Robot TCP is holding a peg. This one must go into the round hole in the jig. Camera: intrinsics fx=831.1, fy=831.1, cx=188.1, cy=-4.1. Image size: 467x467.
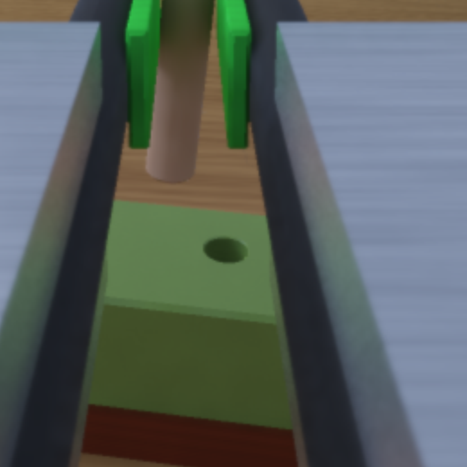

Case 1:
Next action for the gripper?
Tilt the peg's top 3.0° left, pivoting on its bottom. Shift the peg 10.4 mm right and 18.1 mm away from the camera. Then push it straight in.
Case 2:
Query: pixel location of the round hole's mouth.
(226, 249)
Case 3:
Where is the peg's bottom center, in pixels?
(169, 173)
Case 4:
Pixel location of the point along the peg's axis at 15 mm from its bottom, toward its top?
(179, 85)
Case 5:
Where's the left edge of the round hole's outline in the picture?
(204, 247)
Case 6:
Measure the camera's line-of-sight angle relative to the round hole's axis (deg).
56.7°
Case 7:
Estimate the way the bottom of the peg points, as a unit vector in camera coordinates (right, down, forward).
[-0.10, 0.95, 0.29]
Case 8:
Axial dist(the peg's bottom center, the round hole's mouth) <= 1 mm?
no
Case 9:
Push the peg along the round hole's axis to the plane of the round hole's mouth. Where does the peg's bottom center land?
(163, 307)
